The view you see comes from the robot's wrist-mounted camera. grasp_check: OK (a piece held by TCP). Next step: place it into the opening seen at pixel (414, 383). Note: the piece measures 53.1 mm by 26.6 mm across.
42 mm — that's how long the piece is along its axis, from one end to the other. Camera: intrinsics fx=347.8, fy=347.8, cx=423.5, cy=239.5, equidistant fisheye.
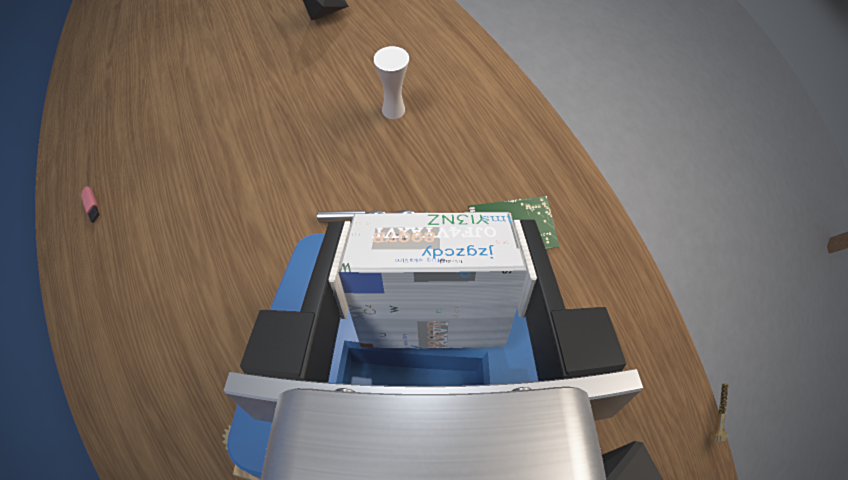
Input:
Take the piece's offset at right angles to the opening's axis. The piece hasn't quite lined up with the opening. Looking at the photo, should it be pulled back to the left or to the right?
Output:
It should be pulled back to the left.

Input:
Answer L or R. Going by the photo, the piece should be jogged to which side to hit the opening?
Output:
L

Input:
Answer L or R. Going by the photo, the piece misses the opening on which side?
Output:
R

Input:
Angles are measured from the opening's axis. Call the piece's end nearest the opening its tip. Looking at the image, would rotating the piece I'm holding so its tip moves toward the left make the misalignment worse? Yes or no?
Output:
No

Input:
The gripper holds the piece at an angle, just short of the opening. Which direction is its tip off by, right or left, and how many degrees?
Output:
Right, 6 degrees

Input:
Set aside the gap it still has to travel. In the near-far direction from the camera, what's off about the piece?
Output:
It's too far from the camera.

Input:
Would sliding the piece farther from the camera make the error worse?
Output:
Yes

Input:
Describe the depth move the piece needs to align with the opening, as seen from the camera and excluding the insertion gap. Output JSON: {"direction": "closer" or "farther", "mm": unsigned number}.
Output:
{"direction": "closer", "mm": 22.5}
